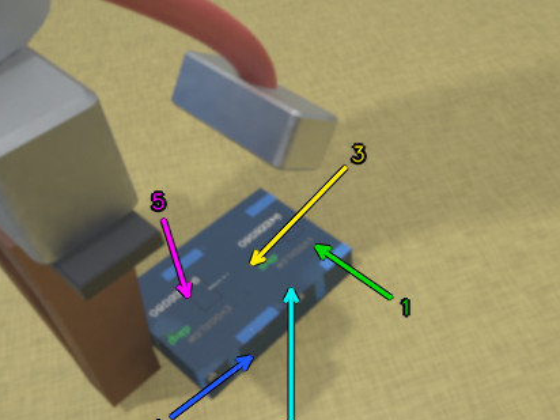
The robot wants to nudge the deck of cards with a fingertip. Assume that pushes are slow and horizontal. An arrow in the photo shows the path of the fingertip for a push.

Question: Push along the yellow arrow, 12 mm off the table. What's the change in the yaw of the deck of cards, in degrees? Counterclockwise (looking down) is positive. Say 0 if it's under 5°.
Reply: 0
